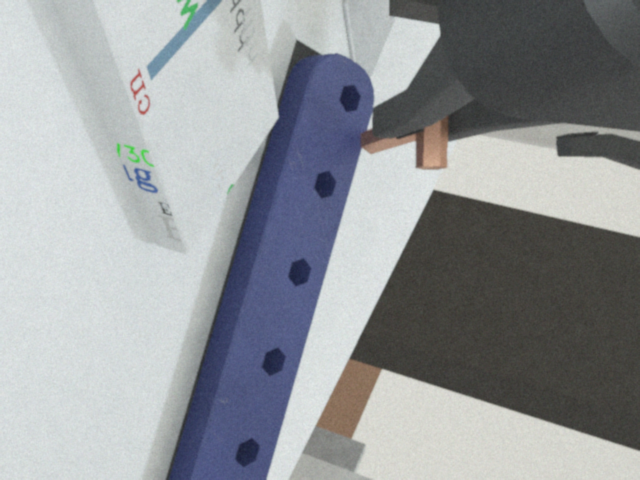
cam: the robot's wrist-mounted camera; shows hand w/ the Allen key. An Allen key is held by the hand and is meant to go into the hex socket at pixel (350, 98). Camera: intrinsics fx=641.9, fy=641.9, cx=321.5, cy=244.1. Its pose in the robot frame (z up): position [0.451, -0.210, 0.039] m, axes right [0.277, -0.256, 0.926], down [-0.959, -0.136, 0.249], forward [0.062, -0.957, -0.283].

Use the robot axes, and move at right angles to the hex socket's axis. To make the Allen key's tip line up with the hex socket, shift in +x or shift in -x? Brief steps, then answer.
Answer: Move down in the image ≈ -14.5 mm, along [-0.92, -0.32, 0.21]
Move away from the camera ≈ -6.4 mm, along [0.39, -0.77, 0.51]
x: -14.5 × -0.92 + -6.4 × 0.39 = 10.8 mm
=> +x
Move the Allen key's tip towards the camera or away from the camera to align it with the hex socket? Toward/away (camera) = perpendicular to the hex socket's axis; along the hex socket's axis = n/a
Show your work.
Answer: Tip at (370, 141), hex socket at (350, 98)
Gap along the axis ≈ 2.7 mm
Pushed straight in, it lands at (364, 141)
Its miss has a component of 14.0 px away from the camera
Scale that way ≈ 2.19 px/mm
Offset = 14.0 / 2.19 = 6.4 mm
=> Towards
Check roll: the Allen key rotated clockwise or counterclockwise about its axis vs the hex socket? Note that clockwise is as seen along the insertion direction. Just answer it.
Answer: Counterclockwise
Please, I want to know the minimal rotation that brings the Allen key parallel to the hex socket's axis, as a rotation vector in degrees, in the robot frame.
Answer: [18, -3, 2]
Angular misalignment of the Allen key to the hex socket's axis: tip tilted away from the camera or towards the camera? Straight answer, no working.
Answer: Away
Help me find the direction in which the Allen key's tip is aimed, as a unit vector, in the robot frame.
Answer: [-0.05, -0.79, -0.61]
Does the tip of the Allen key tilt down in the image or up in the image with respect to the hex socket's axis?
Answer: Down
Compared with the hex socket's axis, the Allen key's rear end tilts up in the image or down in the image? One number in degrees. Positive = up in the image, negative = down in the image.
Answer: 10
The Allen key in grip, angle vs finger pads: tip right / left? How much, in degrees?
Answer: 0°
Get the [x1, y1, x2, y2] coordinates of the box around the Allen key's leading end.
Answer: [361, 130, 379, 152]
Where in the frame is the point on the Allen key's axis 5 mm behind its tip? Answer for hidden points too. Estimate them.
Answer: (377, 139)
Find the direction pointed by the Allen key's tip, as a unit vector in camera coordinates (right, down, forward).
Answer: [-0.38, 0.01, 0.92]
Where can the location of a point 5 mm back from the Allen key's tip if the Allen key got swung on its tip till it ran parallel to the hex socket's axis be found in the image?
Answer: (380, 141)
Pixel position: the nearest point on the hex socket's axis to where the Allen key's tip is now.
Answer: (355, 98)
